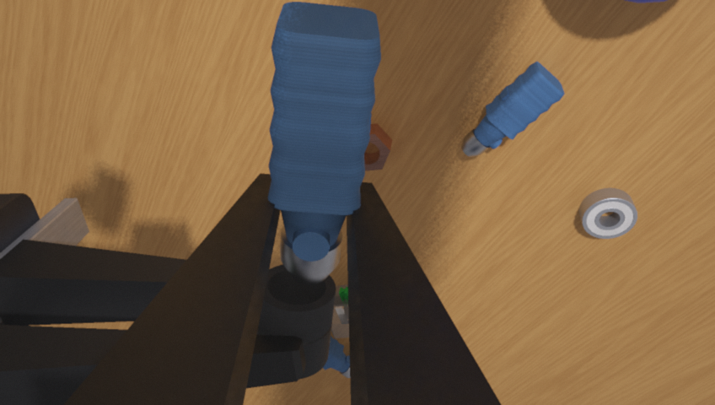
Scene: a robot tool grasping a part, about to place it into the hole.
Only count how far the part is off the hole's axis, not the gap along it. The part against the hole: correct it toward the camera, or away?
away

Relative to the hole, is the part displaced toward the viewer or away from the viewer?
Toward the viewer

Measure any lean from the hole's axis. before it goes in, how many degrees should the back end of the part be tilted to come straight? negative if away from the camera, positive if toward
-6°

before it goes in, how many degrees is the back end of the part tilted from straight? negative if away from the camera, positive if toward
+6°

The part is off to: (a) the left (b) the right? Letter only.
b
